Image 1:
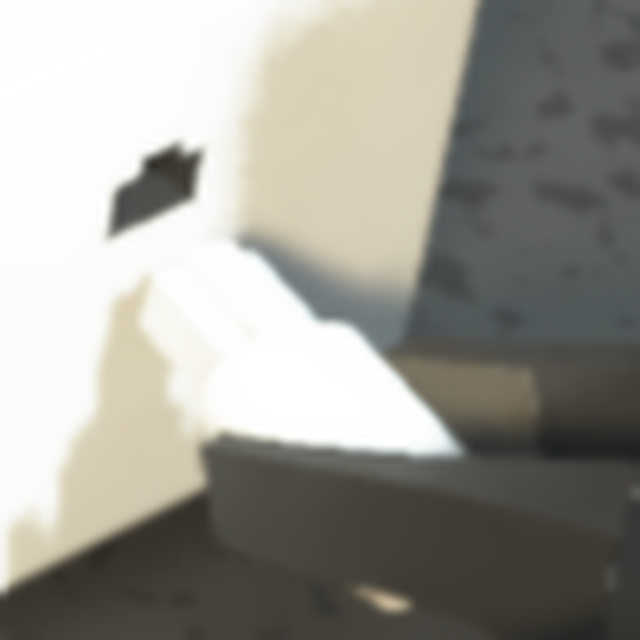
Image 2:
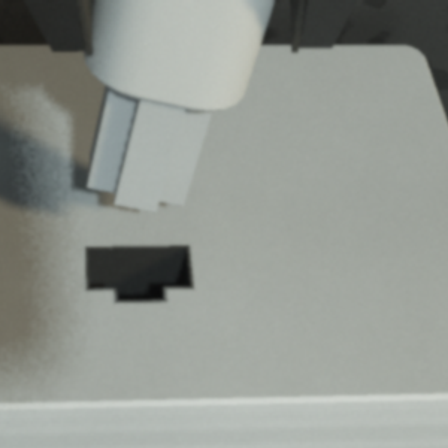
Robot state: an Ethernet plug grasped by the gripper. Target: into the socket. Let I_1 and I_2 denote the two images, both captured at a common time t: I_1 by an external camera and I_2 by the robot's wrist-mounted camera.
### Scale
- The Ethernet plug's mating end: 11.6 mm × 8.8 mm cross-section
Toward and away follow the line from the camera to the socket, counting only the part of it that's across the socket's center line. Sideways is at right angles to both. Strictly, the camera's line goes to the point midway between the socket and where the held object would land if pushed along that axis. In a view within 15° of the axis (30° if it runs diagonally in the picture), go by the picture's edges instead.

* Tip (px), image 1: (195, 287)
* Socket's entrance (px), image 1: (154, 193)
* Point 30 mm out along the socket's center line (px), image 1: (371, 360)
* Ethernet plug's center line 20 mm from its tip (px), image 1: (306, 413)
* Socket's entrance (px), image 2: (138, 267)
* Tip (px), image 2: (135, 181)
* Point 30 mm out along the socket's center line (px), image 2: (142, 44)
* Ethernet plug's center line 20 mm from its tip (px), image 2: (174, 33)
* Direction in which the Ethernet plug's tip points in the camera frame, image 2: [-0.24, 0.63, 0.74]
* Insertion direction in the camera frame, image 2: [-0.04, 0.64, 0.77]
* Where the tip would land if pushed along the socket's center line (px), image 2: (135, 227)
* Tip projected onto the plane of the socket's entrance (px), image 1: (146, 248)

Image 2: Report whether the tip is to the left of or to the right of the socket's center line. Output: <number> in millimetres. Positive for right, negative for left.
-0.5

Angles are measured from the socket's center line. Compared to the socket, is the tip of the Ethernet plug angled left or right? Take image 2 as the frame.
Left.

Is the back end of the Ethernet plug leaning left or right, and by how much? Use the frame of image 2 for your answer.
Right, 11°

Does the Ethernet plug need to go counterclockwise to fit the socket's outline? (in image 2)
Yes

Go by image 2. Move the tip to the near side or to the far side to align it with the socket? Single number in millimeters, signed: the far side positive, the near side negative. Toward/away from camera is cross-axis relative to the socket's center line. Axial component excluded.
-7.3

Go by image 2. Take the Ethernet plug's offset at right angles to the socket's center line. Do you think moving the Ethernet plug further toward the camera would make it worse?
No

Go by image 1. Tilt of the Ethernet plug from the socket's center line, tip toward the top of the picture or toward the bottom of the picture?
Up
